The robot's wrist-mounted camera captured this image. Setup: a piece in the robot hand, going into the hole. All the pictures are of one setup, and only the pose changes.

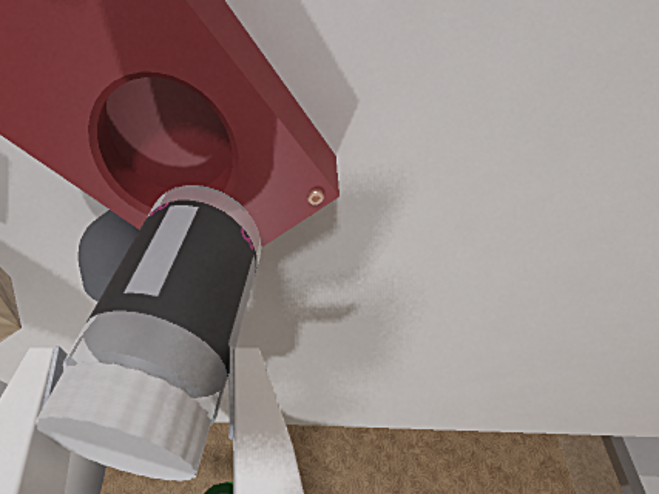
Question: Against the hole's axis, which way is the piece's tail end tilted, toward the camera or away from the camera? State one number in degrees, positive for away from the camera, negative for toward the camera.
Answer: -4
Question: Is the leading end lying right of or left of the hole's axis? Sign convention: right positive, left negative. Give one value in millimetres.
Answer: 17
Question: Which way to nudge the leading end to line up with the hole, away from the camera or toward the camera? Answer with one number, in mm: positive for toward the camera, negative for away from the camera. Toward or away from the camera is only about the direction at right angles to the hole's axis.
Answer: 11

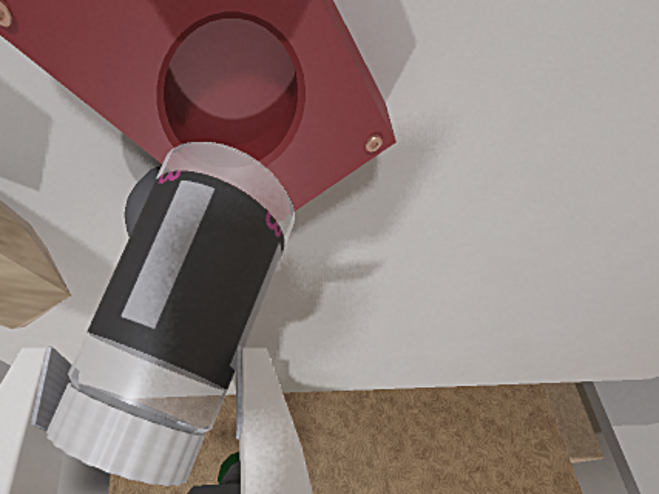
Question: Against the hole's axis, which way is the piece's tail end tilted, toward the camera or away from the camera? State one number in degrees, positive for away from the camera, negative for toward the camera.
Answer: 15
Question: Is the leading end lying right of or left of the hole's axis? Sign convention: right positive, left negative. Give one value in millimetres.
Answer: 0
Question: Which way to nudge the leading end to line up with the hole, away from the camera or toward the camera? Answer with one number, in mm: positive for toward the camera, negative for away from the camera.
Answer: 0

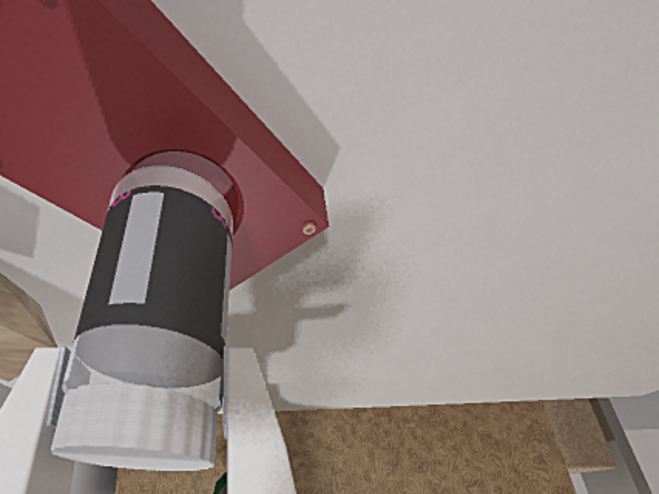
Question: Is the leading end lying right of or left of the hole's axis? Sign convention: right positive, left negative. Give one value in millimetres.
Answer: -3
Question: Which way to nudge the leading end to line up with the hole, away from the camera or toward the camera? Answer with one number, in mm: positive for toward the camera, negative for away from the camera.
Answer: -12

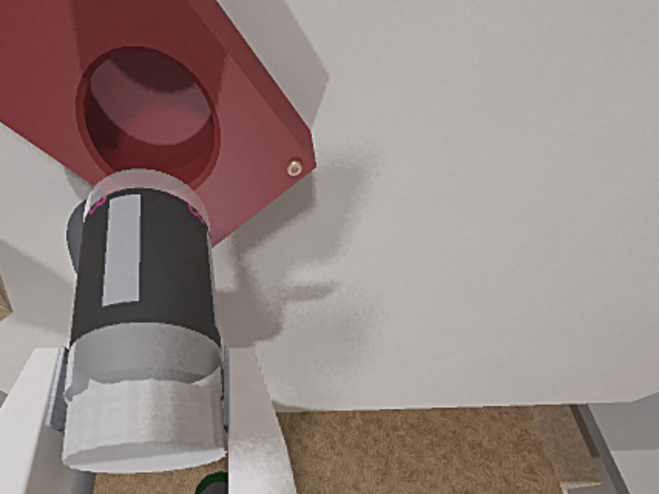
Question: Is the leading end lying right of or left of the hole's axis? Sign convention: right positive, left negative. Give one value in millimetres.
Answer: 4
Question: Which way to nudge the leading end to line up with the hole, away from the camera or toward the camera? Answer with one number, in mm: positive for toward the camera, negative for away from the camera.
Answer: 9

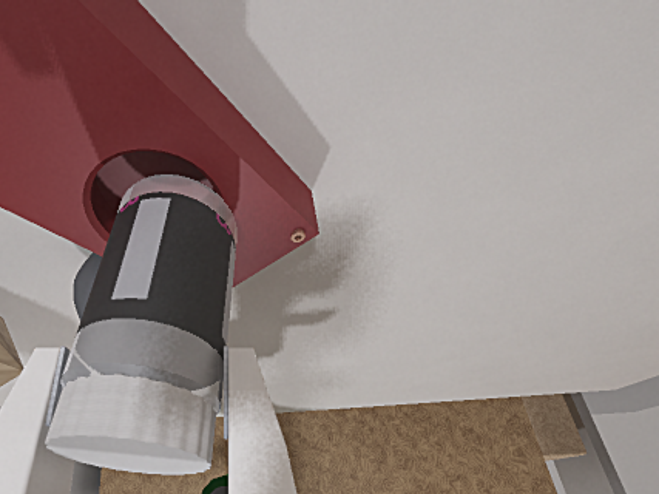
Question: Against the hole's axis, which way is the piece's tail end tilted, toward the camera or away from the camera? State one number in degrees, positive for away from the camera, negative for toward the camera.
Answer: -4
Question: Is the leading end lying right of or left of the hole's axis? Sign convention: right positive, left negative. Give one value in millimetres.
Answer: 7
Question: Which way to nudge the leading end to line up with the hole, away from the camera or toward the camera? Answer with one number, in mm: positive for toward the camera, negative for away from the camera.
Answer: -1

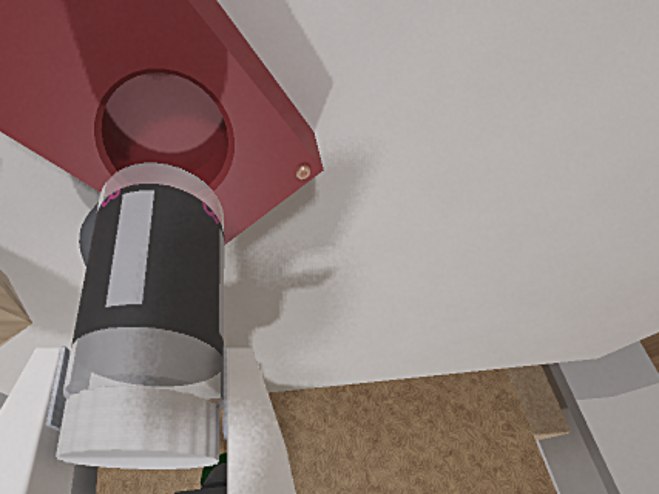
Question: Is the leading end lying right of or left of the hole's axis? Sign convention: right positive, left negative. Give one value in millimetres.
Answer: -1
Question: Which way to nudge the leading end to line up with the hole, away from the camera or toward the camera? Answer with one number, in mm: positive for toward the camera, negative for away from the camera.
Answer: 2

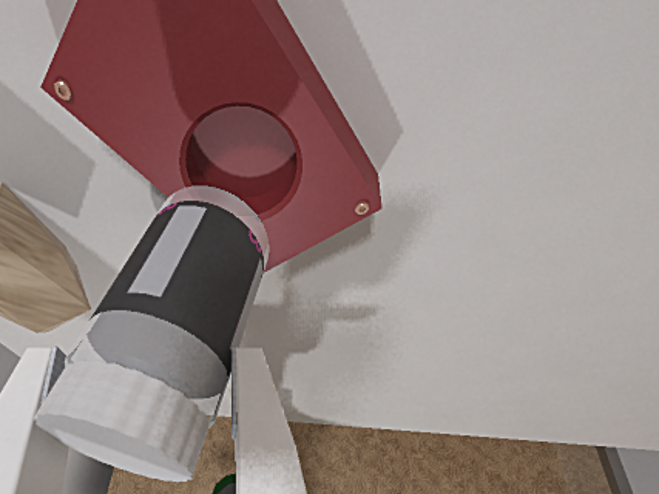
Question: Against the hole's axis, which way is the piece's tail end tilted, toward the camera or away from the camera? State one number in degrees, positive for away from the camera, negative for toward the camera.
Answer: -4
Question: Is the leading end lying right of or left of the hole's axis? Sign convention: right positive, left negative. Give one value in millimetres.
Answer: -5
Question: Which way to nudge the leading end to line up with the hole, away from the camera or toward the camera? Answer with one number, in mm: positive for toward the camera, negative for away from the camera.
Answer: 1

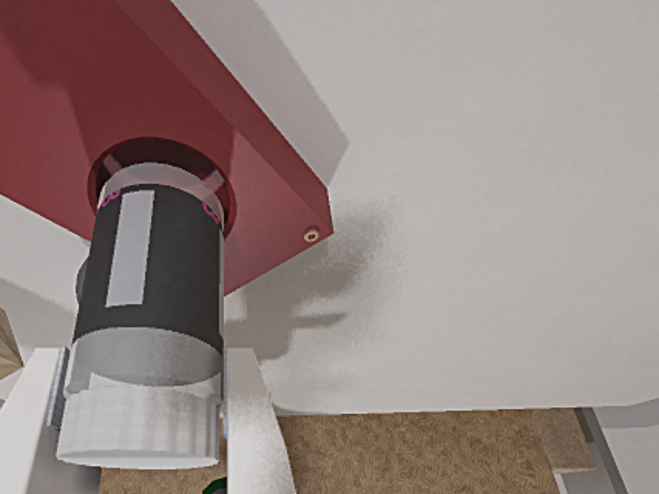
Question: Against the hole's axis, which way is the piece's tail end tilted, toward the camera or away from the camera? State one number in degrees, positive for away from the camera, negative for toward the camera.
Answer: 0
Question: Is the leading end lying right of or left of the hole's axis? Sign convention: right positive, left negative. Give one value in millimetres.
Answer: 0
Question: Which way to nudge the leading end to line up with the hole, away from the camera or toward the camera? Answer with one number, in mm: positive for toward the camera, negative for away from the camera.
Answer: 0
